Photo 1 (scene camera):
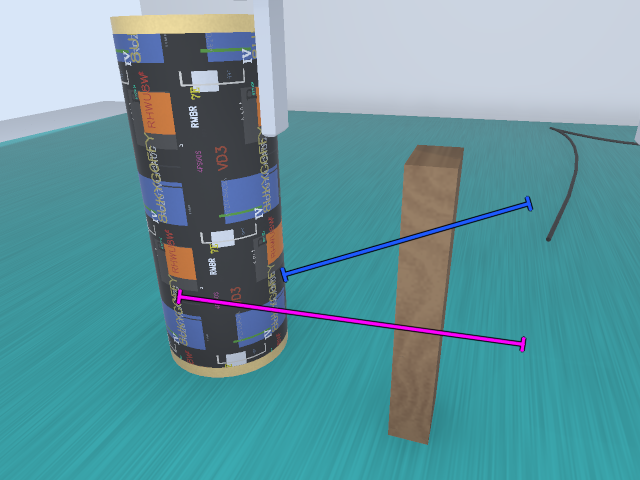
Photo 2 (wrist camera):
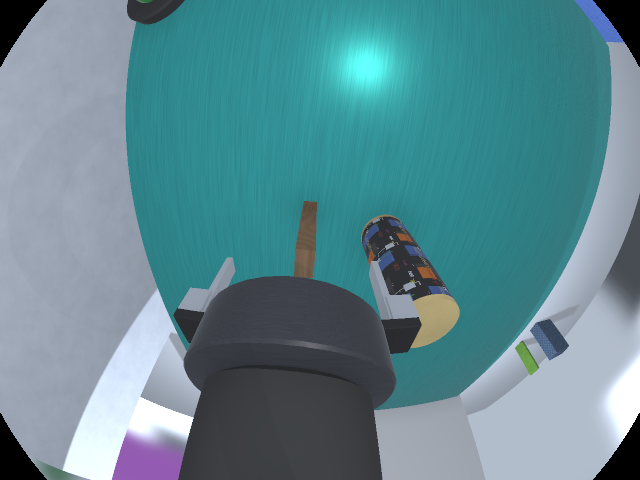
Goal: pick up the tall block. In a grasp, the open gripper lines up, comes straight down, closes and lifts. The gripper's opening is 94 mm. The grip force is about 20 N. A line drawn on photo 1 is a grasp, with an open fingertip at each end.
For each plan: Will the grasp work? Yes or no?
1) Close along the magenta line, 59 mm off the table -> No
